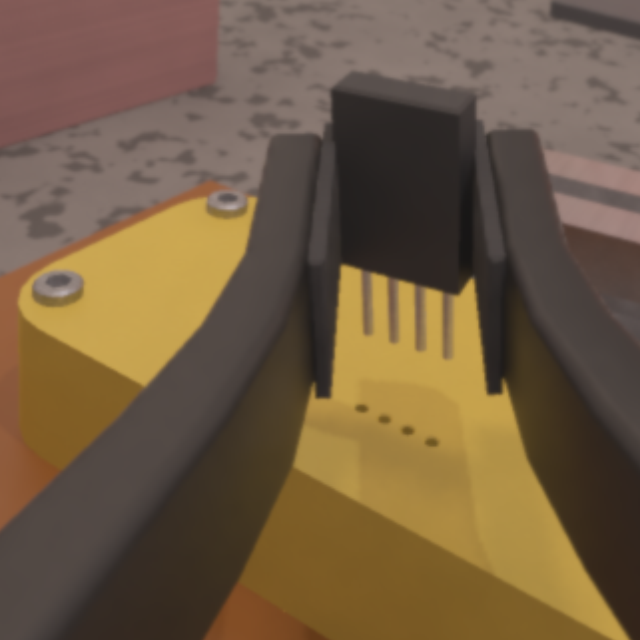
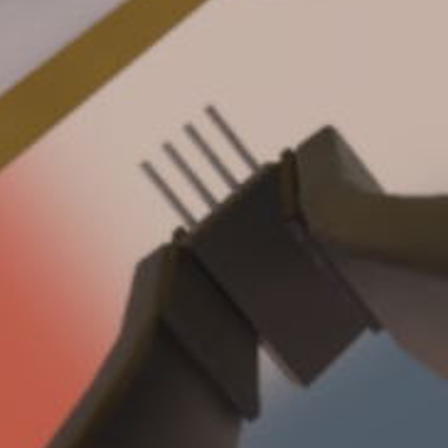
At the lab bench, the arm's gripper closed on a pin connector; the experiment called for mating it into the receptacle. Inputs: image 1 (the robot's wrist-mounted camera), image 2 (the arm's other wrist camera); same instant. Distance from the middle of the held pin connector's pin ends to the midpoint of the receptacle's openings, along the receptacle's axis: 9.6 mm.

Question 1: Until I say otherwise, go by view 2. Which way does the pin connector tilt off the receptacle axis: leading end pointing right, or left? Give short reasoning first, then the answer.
Leading end at [175, 134]
20 mm back along its center line: [313, 306]
If it were straight, that would be at [294, 307]
The difference has a component of 16.5 px right
At about 11.15 px/mm, that's 16.5 / 11.15 = 1.5 mm
Its tail end leans asin(1.5 / 20) = 4° that way, so its leading end points left
Answer: left
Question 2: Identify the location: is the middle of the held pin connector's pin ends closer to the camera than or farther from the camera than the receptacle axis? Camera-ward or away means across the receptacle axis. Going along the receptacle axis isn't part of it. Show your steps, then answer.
View 2: leading end at [175, 134], receptacle at [117, 37]
View 1: leading end at [407, 344], receptacle at [396, 423]
Let g be the gap along the axis, d the offset away from view 2's camera, and s the offset to the right in view 2
s ≈ -0.6 mm
In view 2 it looks 9.8 mm out along the axis: 0.98 g - 0.21 d = 9.8
In view 1 it looks 6.5 mm out along the axis: 0.81 g + 0.59 d + 0.07 s = 6.5
Solving: g = 9.6 mm, d = -2.0 mm
Answer: closer
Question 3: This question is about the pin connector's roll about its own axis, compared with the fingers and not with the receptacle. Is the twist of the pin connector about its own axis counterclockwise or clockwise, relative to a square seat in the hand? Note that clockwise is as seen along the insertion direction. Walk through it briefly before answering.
Across its leading end, its midline runs from [138, 165] to [210, 103]
Square in the fingers, that would run from [136, 162] to [213, 105]
So it's rolled about 26° clockwise
Answer: clockwise
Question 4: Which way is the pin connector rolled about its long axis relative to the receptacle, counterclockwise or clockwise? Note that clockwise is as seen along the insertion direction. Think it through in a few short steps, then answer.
Across its leading end, its midline runs from [138, 165] to [210, 103]
Matched to the receptacle, that would run from [140, 165] to [208, 104]
So it's rolled about 8° counterclockwise
Answer: counterclockwise
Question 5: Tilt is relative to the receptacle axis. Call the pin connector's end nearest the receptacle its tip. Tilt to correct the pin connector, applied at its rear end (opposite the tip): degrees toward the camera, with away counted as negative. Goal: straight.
-7°
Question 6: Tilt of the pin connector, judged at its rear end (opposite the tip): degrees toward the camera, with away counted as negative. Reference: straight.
7°
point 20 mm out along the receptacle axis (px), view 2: [239, 216]
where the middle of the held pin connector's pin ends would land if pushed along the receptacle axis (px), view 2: [114, 45]
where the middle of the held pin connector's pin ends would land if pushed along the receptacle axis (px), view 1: [399, 439]
